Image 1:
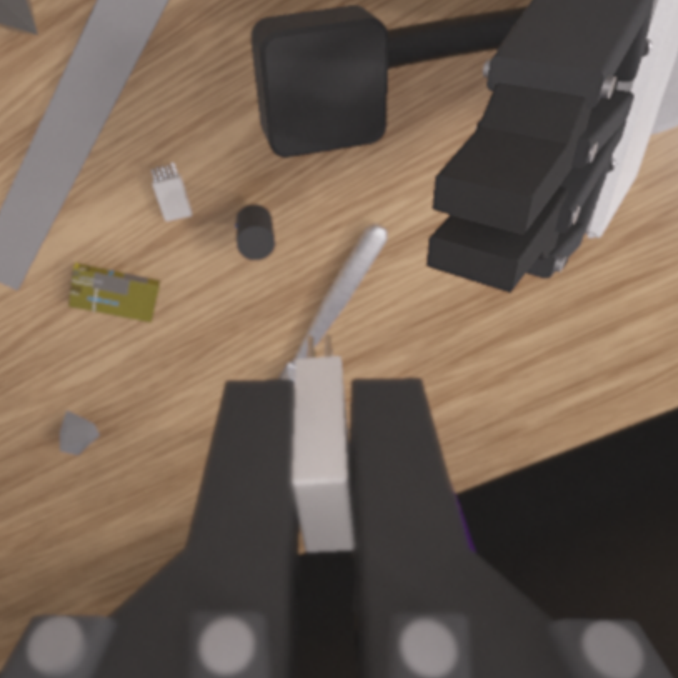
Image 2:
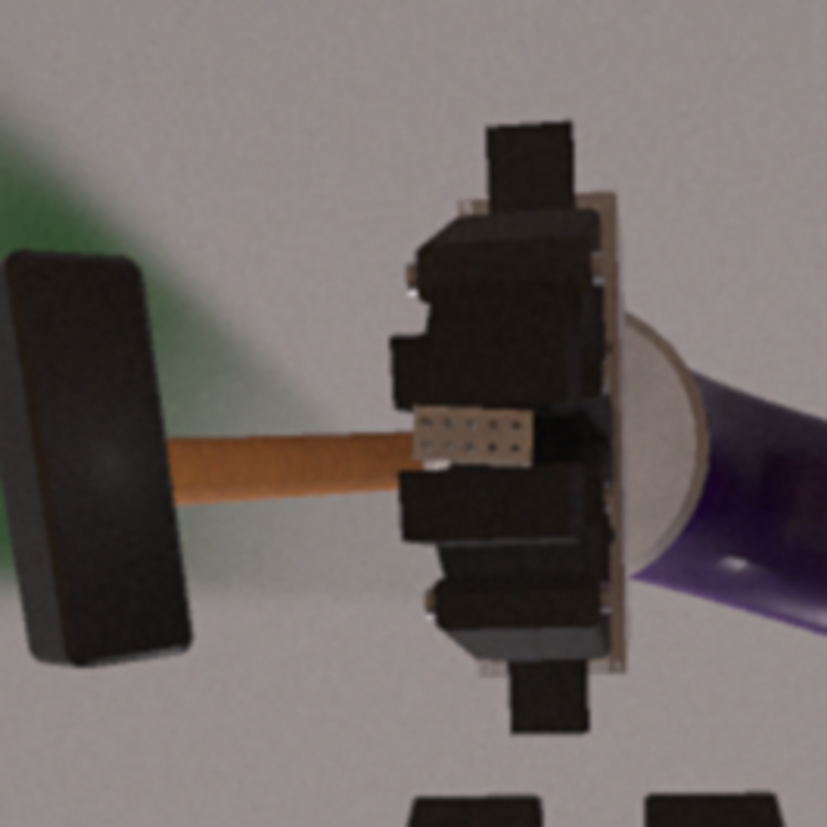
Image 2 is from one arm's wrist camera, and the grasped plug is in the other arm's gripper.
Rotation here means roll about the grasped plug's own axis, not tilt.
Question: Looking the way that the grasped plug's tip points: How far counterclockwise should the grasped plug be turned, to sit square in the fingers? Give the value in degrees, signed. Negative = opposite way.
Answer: -4.8
